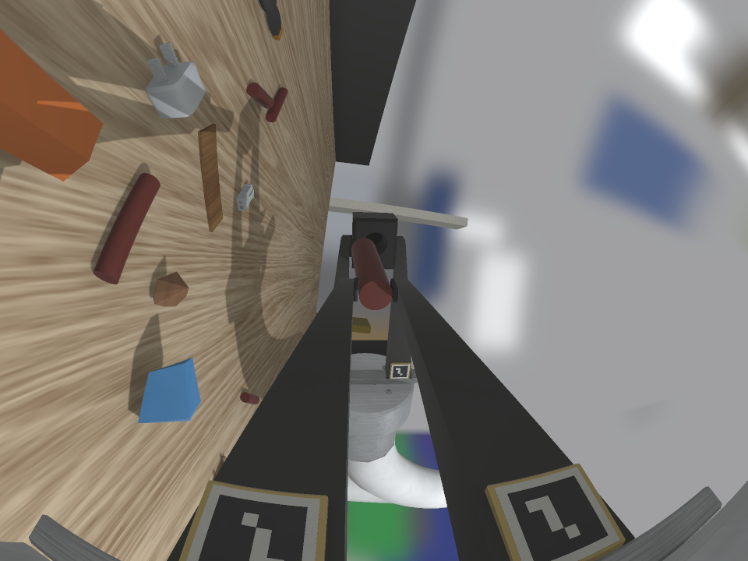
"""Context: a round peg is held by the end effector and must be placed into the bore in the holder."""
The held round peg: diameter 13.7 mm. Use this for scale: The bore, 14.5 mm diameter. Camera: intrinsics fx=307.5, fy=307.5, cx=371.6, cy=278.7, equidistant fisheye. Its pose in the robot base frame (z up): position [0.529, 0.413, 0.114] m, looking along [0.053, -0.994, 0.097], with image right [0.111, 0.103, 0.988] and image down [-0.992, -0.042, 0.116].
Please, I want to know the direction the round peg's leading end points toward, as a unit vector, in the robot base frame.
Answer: [0.46, -0.89, -0.08]
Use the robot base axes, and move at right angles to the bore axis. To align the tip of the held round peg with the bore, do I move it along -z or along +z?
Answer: +z
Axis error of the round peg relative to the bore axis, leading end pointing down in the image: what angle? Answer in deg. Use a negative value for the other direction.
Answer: -4
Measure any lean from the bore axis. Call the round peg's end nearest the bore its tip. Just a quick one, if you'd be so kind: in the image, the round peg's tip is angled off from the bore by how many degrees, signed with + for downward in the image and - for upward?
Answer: -4°
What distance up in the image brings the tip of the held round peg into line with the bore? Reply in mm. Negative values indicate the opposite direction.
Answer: -2.5
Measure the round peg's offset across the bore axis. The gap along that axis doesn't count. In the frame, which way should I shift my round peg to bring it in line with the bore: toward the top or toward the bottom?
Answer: bottom
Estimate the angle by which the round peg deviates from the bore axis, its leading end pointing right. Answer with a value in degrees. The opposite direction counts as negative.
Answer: -3
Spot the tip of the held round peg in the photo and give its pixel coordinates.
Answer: (363, 249)
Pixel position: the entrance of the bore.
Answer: (374, 243)
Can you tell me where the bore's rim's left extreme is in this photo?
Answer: (363, 244)
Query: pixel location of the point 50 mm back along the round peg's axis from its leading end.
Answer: (374, 289)
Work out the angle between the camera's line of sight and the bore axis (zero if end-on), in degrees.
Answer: 15°
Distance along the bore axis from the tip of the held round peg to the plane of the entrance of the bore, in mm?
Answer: 20.9 mm
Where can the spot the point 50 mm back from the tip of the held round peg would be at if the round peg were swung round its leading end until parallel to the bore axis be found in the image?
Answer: (368, 282)
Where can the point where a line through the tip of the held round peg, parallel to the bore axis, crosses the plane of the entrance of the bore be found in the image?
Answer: (362, 240)
